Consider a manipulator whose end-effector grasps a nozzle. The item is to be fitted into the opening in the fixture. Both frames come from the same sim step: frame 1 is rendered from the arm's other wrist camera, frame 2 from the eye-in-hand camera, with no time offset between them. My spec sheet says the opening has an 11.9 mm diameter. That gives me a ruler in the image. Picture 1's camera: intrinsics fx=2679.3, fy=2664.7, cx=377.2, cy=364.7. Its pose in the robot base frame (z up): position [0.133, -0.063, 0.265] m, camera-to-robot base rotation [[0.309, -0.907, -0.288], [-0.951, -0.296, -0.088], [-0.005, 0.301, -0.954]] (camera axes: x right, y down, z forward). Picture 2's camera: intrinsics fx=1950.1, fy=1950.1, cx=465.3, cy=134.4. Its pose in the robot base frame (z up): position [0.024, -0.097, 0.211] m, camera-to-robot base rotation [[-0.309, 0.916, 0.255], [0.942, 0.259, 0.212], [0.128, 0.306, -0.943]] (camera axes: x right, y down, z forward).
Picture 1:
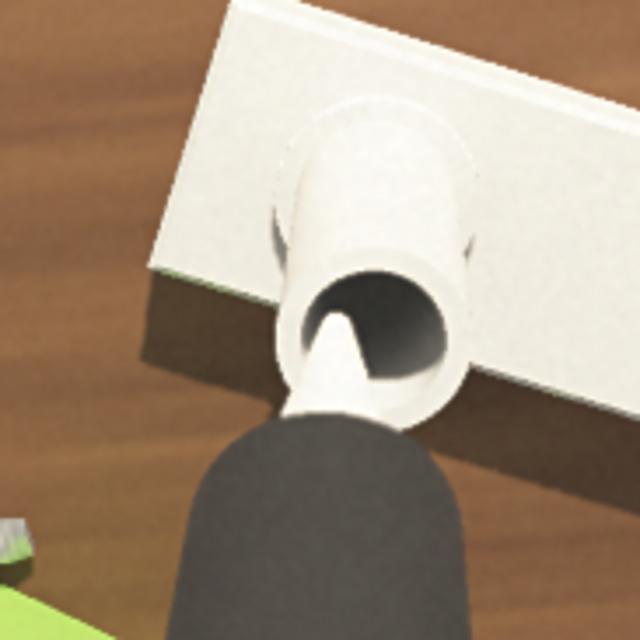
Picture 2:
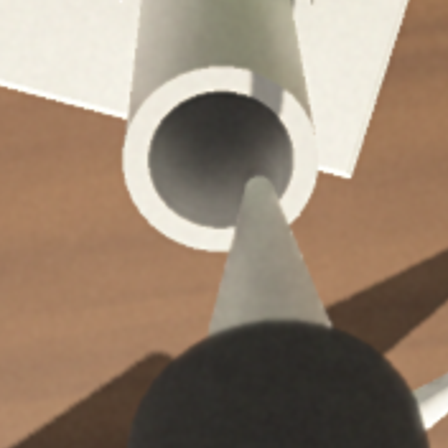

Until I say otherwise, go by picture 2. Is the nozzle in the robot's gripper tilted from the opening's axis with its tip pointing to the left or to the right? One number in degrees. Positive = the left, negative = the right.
0
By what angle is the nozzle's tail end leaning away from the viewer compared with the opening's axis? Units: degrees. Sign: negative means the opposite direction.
0
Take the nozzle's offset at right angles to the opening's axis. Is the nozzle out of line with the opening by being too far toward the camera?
No
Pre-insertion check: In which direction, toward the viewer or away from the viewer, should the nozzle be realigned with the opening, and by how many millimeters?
Toward the viewer, 1.9 mm
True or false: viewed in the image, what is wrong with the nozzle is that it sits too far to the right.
True
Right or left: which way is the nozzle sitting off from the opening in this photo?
right
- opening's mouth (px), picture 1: [373, 340]
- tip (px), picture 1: [336, 327]
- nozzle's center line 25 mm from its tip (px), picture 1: [330, 429]
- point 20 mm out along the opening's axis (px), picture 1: [371, 419]
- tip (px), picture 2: [259, 189]
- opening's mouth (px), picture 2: [221, 160]
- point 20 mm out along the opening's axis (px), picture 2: [224, 249]
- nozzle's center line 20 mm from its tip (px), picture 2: [266, 283]
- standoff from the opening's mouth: 2.5 mm
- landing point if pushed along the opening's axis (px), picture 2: [258, 179]
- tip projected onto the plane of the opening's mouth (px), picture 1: [336, 318]
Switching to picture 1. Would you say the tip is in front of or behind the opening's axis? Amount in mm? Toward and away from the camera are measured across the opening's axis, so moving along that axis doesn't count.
1.7 mm in front
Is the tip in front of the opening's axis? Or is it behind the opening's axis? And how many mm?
1.7 mm in front
